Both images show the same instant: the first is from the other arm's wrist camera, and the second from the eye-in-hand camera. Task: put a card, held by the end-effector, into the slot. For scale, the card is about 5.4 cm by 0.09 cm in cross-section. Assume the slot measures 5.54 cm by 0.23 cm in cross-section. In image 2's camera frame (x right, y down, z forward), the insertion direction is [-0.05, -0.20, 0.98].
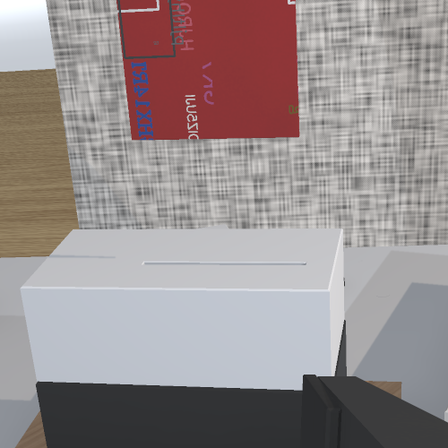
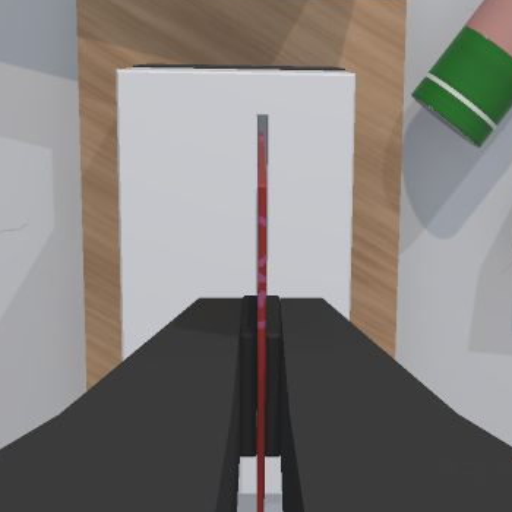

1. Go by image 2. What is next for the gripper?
It's lined up and straight, so push it straight in.
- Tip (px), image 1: (214, 138)
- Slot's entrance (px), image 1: (222, 263)
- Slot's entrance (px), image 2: (261, 235)
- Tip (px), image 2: (260, 271)
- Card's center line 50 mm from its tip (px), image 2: (260, 338)
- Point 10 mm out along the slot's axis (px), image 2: (261, 243)
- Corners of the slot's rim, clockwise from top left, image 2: (257, 116), (267, 116), (265, 349), (256, 349)
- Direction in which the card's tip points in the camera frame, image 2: [-0.06, -0.19, 0.98]
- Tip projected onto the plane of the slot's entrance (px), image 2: (260, 234)
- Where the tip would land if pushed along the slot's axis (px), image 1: (223, 262)
